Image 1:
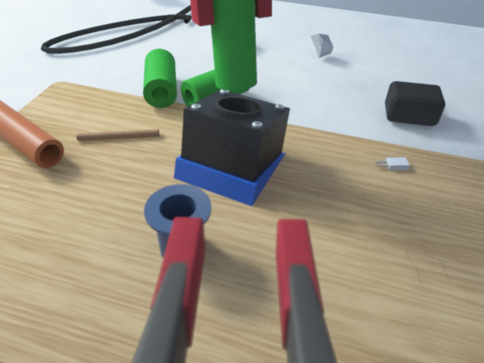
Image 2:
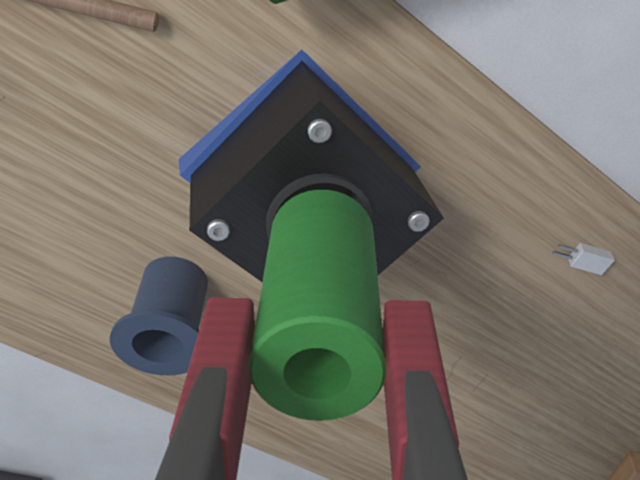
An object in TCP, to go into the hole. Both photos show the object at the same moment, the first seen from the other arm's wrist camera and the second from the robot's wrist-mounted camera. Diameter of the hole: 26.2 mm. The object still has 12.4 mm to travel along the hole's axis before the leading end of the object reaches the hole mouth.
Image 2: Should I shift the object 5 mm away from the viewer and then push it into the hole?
Not yet. Tilt the object's tail end 10° to the right and 4° away from the viewer, pivoting on its tip. Then make that move, and push it straight in.
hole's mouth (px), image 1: (238, 104)
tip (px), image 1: (236, 83)
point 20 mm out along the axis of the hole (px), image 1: (242, 73)
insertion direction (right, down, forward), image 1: [-0.12, 0.86, 0.50]
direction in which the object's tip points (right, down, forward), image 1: [0.05, 0.84, 0.54]
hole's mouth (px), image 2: (320, 225)
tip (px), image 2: (322, 235)
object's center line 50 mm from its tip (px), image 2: (317, 370)
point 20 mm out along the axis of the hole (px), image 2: (333, 266)
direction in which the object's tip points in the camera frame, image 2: [0.02, -0.51, 0.86]
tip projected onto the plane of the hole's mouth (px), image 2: (315, 211)
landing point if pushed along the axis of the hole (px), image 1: (234, 102)
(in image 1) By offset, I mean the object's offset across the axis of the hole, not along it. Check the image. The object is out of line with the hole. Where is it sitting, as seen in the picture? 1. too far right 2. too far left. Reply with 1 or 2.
2
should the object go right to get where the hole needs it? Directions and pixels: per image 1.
yes
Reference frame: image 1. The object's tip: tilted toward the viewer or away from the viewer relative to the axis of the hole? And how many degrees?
away, 3°
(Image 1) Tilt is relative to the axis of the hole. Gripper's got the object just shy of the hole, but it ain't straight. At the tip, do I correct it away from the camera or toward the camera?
Toward
